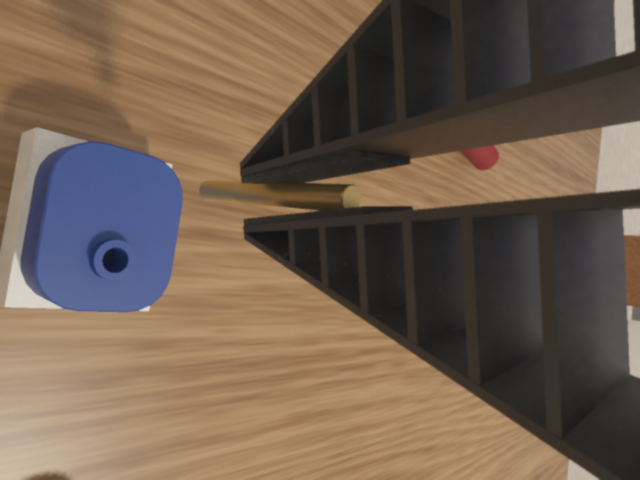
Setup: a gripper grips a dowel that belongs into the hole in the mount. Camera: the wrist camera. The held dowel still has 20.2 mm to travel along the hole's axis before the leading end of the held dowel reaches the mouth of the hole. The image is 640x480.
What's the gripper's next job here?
Tilt the dowel's tail end 2.9 deg toward the top of the picture and 2.1 deg further from the camera, pivoting on its tip. Move the dowel 21.5 mm toward the bottom of the picture and 15.4 mm nearer to the camera. Then guide it straight in.
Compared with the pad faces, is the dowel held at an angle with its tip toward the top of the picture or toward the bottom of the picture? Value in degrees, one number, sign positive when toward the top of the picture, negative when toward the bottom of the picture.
7.6
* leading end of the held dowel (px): (207, 190)
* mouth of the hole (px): (115, 260)
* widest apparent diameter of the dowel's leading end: 20 px
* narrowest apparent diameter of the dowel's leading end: 18 px
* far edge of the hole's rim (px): (128, 260)
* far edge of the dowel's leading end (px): (216, 191)
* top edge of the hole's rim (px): (116, 247)
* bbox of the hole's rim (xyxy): [102, 247, 128, 273]
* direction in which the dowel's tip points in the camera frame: [-0.68, -0.11, 0.73]
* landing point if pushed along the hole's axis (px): (172, 191)
